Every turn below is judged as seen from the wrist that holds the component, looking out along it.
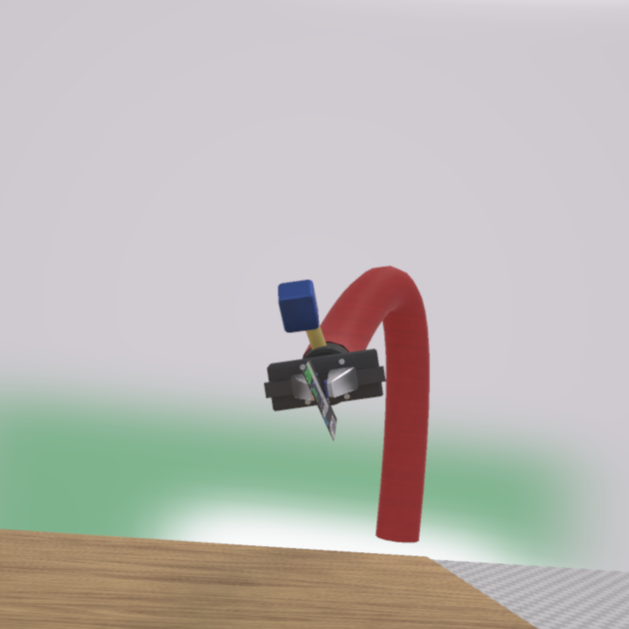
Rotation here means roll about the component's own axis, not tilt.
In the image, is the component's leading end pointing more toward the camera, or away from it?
toward
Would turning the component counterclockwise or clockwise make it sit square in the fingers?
counterclockwise
